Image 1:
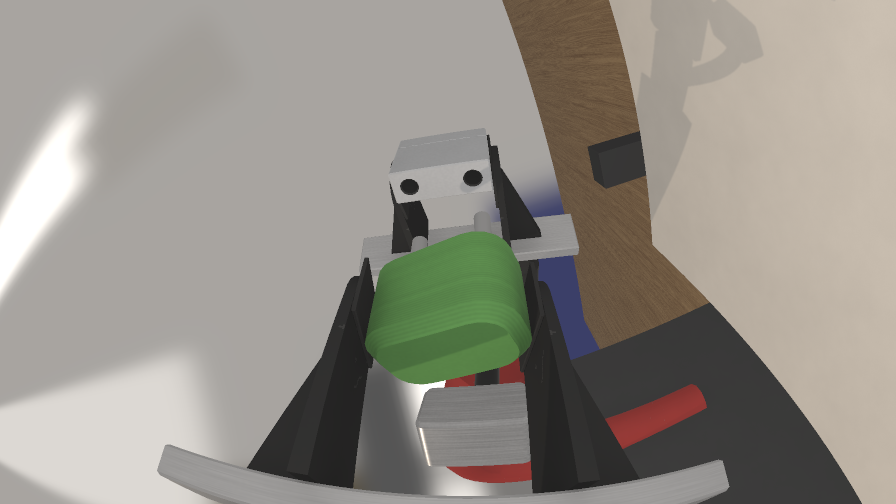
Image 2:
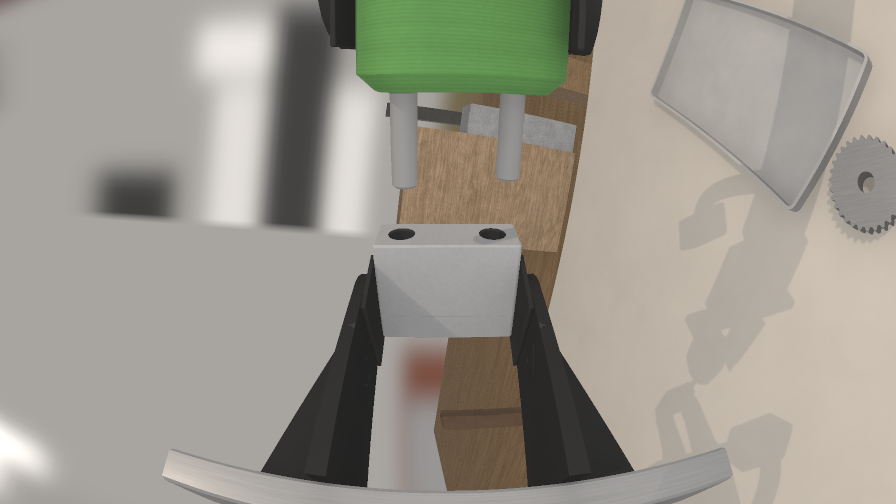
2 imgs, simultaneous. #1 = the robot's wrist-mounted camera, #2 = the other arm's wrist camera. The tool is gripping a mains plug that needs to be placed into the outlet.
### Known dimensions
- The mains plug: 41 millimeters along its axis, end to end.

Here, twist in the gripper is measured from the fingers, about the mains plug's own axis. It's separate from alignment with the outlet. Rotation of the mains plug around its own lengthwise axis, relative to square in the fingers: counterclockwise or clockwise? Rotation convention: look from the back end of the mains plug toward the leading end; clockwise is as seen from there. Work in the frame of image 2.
Counterclockwise
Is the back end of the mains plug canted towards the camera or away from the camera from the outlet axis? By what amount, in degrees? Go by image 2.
0°
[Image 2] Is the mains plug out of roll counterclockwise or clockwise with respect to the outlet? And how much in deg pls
17° counterclockwise
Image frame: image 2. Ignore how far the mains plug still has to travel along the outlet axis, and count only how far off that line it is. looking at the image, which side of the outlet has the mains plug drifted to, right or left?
right
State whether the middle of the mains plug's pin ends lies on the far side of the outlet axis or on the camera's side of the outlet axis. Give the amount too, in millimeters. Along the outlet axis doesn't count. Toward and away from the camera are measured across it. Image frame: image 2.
7.1 mm to the camera's side
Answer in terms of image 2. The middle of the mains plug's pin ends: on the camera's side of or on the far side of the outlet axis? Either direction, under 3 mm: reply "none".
Camera's side
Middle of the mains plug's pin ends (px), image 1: (450, 229)
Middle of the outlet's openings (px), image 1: (440, 182)
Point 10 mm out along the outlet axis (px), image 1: (438, 201)
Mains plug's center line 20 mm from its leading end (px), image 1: (448, 282)
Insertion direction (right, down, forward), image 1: [0.04, -0.66, 0.75]
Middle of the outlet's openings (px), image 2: (447, 233)
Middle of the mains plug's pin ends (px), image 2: (458, 182)
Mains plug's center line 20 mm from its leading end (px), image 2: (461, 67)
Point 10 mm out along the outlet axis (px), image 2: (447, 188)
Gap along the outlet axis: 13.5 mm
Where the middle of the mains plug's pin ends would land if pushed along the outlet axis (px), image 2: (457, 249)
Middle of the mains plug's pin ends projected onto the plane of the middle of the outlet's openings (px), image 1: (451, 201)
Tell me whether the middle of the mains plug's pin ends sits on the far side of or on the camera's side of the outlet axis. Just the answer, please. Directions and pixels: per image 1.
Far side
